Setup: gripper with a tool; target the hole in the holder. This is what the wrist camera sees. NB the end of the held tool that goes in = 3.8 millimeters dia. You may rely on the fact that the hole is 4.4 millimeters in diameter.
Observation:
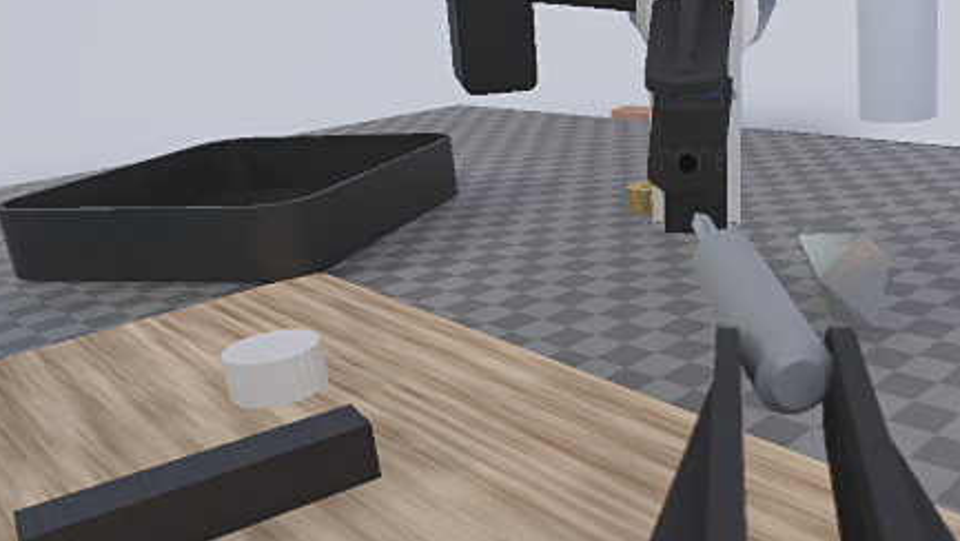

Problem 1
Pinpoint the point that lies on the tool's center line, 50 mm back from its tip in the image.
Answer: (758, 317)

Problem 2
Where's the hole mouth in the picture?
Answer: (687, 163)

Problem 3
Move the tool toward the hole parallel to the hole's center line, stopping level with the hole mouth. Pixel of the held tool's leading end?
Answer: (698, 178)

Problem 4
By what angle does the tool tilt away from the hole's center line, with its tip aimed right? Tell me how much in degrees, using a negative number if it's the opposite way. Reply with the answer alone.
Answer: -12.4

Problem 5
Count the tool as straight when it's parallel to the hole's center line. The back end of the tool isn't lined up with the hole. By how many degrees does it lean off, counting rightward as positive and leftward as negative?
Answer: +12.4°

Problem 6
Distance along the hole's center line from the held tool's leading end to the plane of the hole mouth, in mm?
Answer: 23.3 mm

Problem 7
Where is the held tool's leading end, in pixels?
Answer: (695, 214)

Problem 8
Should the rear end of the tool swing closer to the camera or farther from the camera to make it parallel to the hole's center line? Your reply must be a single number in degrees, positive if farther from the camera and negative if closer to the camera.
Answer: 2.5

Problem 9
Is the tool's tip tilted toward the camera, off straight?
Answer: No.

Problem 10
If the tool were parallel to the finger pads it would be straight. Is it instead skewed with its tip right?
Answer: No

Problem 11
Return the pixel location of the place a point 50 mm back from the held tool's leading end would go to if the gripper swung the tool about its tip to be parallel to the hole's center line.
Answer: (687, 327)

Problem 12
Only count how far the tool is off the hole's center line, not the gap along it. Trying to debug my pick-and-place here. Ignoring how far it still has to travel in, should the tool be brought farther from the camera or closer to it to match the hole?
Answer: Closer

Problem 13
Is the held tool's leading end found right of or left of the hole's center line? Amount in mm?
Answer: Right, 2.8 mm

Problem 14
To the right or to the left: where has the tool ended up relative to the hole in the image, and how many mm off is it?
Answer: To the right, 2.8 mm

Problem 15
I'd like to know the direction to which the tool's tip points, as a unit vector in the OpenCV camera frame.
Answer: [-0.21, -0.37, 0.90]

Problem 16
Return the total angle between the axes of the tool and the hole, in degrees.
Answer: 12.6°
